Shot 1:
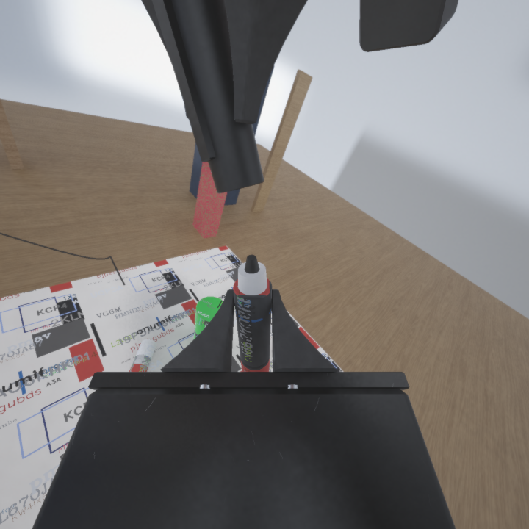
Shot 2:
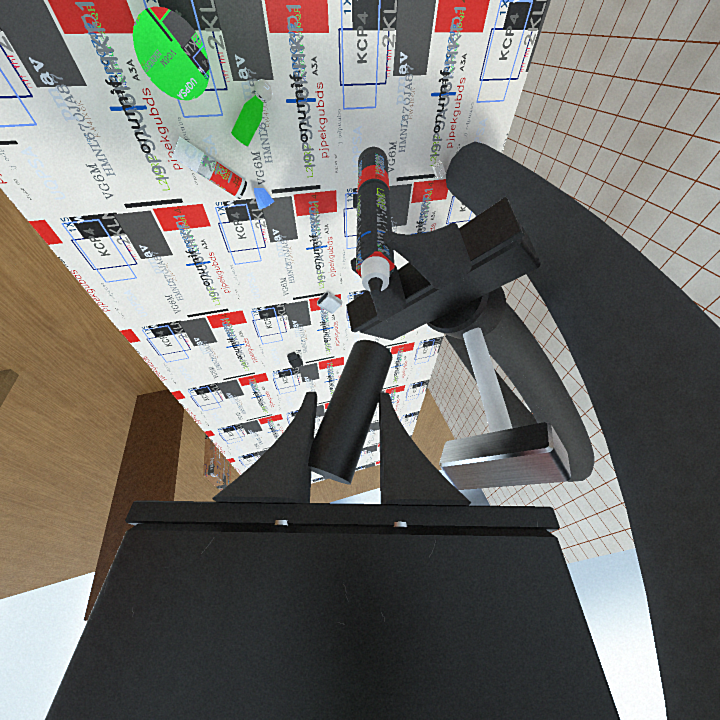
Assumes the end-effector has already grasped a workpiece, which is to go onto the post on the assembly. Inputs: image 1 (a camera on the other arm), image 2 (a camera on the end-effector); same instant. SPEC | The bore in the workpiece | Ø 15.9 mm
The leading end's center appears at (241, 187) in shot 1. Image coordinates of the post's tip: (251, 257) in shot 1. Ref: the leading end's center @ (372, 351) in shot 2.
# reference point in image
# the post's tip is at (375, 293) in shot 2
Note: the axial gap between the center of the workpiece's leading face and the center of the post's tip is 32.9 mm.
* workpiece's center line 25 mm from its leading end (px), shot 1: (221, 113)
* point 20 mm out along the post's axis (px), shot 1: (250, 218)
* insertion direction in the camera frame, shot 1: [0.00, 0.81, 0.58]
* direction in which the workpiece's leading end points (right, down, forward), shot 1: [0.23, 0.90, 0.37]
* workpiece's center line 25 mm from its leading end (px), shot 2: (354, 400)
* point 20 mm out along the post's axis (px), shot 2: (376, 325)
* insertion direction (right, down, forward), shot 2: [0.01, -0.87, 0.49]
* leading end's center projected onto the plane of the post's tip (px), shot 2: (372, 296)
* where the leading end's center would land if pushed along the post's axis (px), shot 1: (245, 258)
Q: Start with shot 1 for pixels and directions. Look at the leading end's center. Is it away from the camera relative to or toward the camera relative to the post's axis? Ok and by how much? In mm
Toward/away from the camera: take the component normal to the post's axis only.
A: toward, 0.4 mm
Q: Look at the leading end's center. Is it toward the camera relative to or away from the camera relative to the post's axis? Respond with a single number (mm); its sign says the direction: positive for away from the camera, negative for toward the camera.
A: -0.4
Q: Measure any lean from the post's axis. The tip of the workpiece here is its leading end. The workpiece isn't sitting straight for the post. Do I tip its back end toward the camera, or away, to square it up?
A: Toward
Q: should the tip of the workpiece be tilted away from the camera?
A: yes
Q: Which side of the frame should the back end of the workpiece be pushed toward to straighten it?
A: Right
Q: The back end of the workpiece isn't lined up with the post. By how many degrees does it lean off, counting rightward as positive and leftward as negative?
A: -12.1°
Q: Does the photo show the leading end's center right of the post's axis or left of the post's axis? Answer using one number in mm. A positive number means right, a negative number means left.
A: -3.1
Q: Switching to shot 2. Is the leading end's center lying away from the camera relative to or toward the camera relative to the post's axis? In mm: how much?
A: away, 2.6 mm
